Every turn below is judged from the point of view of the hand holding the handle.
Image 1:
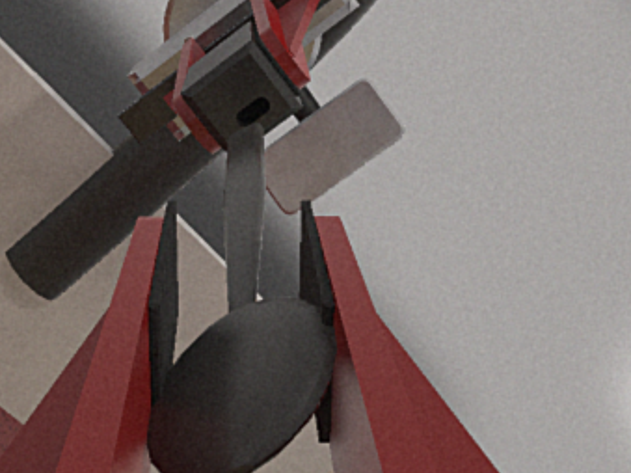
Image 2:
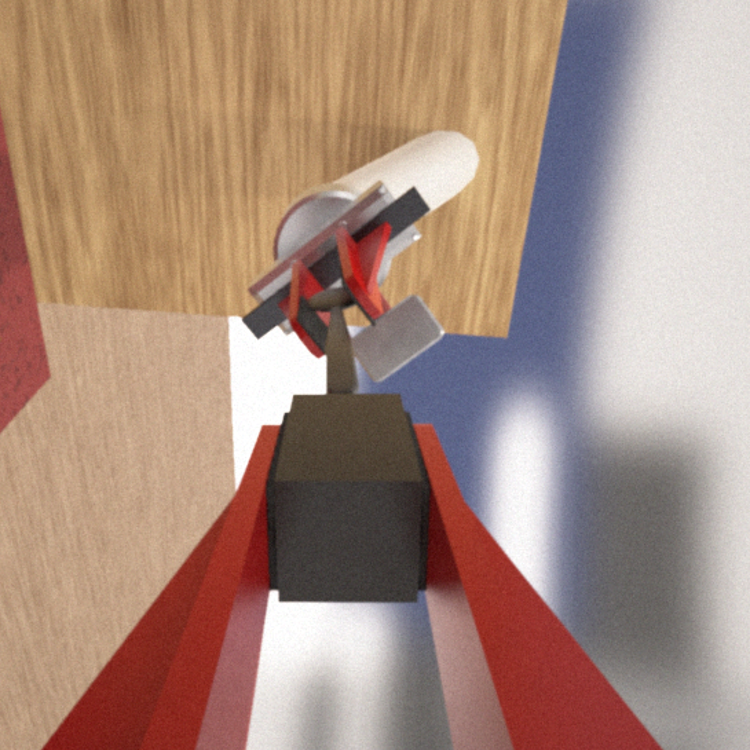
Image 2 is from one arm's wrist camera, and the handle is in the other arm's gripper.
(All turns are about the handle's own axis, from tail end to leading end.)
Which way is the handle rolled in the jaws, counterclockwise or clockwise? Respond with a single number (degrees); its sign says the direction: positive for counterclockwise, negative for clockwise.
28
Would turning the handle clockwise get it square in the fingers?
Yes
